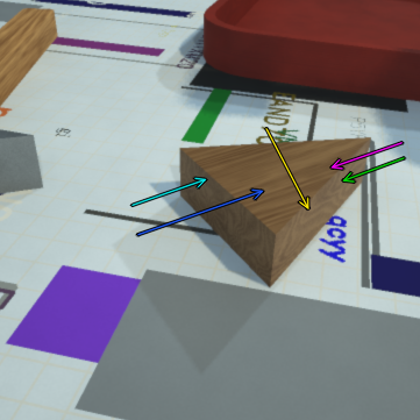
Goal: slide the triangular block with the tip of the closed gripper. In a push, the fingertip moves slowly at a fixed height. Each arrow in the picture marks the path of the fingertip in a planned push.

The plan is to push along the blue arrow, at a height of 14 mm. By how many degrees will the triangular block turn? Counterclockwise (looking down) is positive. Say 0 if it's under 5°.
0
